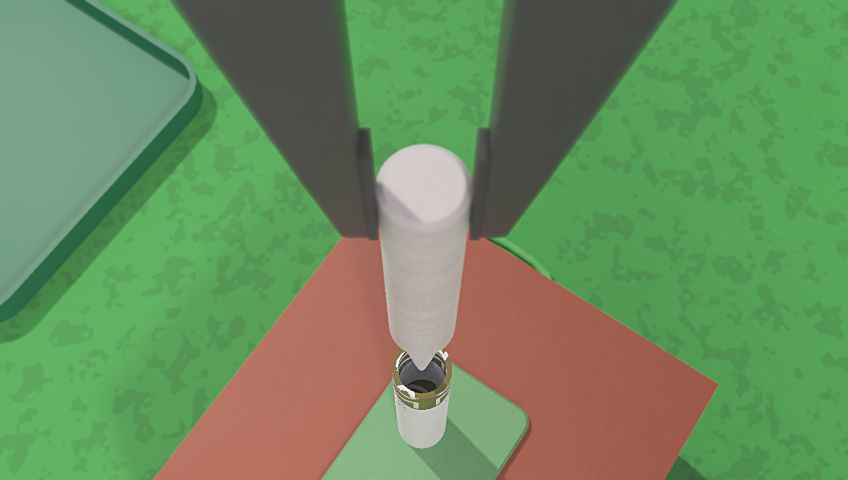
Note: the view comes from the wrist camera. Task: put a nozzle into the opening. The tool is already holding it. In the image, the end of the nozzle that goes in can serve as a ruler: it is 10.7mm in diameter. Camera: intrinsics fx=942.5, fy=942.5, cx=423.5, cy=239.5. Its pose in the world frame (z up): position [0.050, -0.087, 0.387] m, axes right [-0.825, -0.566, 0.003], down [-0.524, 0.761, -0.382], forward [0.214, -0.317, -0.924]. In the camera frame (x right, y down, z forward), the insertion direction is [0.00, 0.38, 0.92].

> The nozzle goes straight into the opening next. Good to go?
Yes. It's lined up and straight, so guide it straight in.
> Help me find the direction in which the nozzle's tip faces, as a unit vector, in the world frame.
[0.01, -0.01, -1.00]
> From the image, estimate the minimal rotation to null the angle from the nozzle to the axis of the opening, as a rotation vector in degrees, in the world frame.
[0, 0, 0]
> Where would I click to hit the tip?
(421, 365)
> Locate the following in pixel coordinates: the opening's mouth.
(422, 369)
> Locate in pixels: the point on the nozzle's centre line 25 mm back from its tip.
(422, 334)
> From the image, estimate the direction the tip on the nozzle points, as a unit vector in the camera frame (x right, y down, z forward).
[-0.01, 0.37, 0.93]
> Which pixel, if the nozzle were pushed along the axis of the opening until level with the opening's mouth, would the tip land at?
(421, 369)
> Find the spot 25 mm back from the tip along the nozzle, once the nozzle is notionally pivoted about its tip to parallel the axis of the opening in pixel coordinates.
(421, 333)
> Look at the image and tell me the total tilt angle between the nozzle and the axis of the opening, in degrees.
1
